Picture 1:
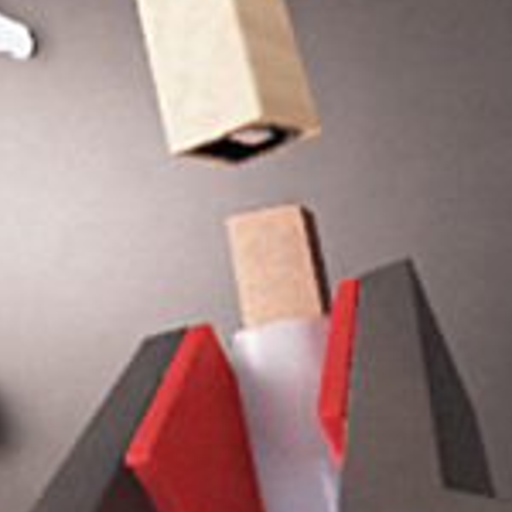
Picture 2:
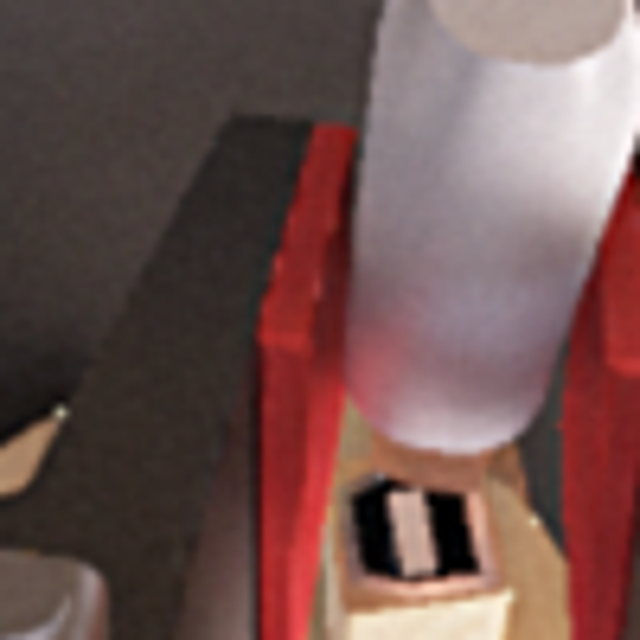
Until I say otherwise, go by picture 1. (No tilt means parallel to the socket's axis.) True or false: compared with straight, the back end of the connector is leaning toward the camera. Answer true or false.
true
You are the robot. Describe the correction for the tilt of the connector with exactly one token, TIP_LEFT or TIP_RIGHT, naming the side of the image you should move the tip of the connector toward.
TIP_LEFT
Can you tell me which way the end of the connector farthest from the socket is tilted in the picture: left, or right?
Left
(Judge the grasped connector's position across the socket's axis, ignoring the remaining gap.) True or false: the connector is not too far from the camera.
False
